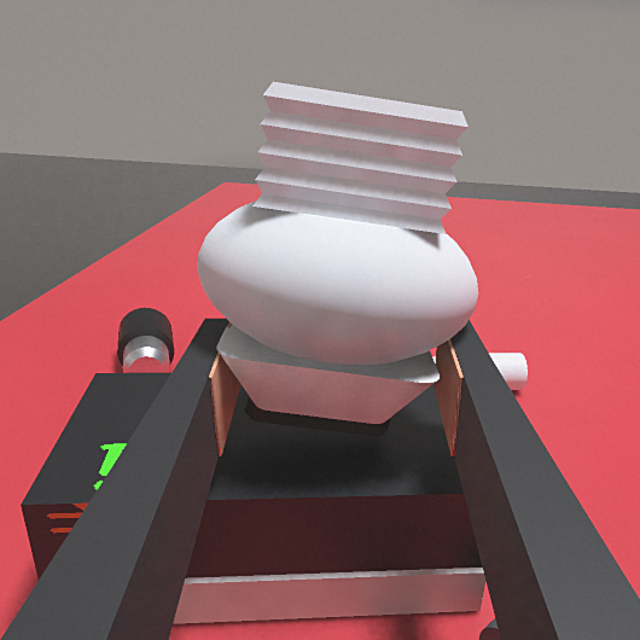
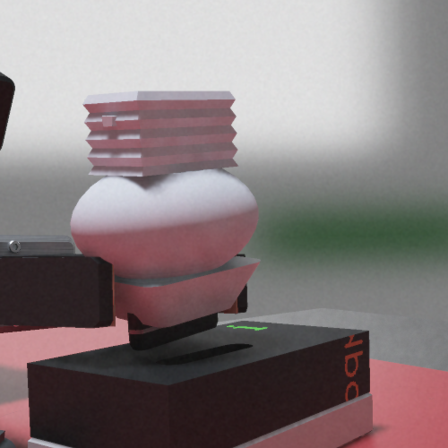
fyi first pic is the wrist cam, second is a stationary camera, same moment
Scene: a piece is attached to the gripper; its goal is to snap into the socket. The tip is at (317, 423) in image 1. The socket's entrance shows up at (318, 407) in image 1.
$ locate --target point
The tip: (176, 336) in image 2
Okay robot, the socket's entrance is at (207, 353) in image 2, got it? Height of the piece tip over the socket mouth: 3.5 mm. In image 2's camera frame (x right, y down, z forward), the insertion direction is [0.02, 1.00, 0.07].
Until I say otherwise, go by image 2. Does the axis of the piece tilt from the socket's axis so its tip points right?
Yes
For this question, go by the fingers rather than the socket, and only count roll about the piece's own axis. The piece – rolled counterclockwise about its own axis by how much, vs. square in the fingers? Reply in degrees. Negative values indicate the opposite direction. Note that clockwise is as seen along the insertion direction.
0
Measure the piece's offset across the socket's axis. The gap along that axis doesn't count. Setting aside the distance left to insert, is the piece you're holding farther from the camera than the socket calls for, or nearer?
Farther
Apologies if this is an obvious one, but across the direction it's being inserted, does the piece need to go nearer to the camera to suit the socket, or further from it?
nearer
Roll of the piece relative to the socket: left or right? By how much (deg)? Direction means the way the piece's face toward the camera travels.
5° left
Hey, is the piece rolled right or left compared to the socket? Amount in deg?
5° left
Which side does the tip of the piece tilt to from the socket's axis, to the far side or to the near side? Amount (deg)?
7° to the far side
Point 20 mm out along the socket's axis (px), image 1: (320, 331)
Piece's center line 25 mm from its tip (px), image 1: (333, 315)
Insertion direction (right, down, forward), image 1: [-0.04, 0.90, 0.43]
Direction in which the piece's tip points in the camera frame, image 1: [-0.14, 0.92, 0.36]
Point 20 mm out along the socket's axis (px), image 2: (204, 279)
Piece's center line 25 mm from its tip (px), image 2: (170, 248)
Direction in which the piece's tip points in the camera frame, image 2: [0.04, 0.98, 0.19]
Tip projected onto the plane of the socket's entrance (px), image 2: (176, 349)
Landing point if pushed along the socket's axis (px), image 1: (316, 436)
